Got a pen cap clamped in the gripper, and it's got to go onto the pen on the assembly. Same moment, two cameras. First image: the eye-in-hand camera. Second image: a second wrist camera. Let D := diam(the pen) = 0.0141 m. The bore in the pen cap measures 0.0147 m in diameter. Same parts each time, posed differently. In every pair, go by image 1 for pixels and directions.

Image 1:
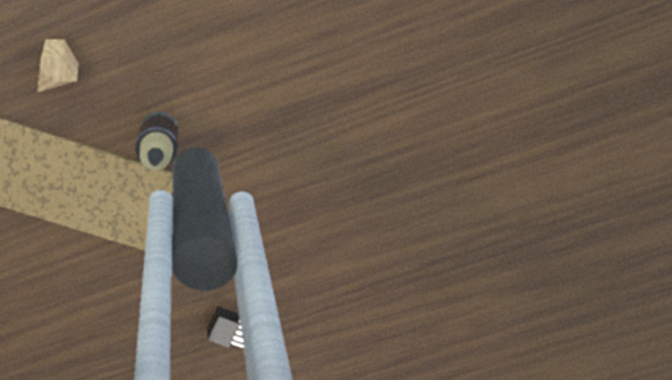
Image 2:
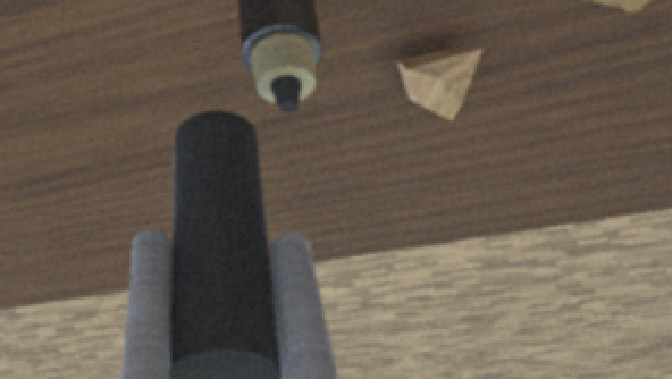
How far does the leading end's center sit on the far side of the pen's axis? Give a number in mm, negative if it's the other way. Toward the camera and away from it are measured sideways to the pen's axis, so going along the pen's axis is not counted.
-0.8

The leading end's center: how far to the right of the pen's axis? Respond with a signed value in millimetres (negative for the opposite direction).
+15.7

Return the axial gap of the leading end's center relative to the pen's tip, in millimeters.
8.1

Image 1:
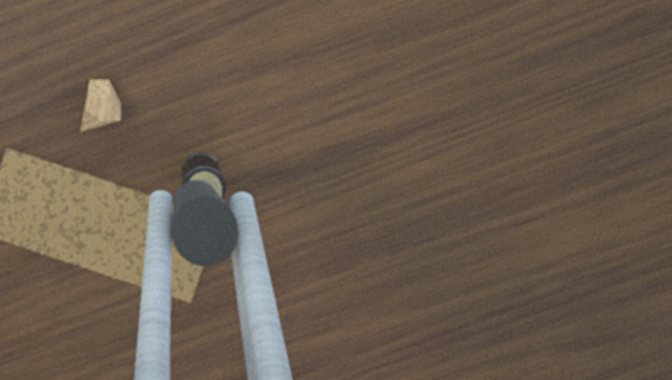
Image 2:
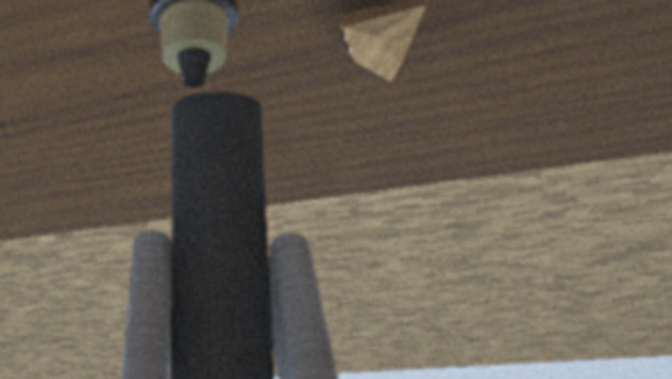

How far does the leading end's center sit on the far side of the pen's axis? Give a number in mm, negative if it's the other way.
-1.3

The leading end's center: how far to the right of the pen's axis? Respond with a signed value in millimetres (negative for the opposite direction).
-4.2

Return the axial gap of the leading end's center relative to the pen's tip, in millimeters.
5.2

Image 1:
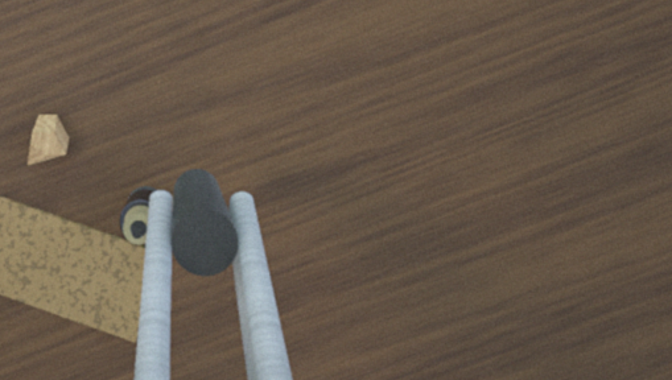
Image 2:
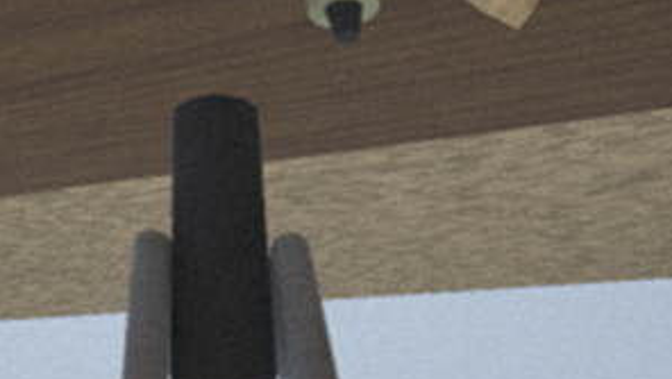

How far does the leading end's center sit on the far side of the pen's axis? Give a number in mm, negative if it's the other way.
-20.8

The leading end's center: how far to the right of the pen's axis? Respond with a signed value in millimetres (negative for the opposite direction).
+20.7

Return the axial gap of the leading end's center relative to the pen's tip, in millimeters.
6.7

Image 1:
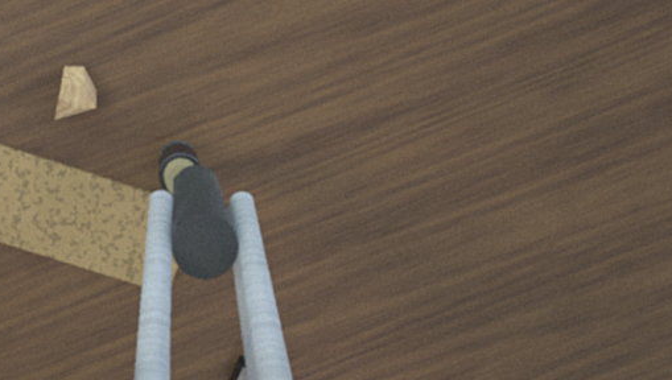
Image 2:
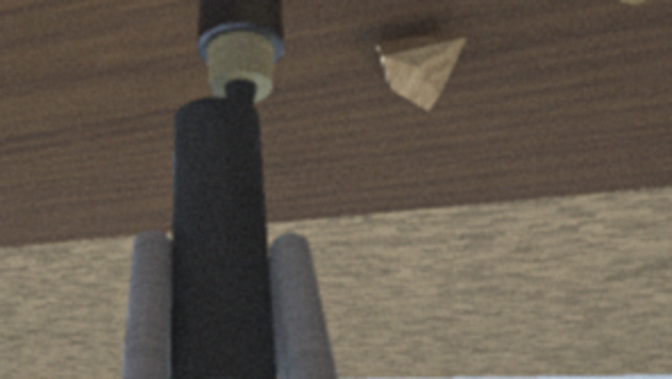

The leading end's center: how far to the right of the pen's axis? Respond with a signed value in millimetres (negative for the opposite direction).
+4.7

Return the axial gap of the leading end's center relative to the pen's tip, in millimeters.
1.3
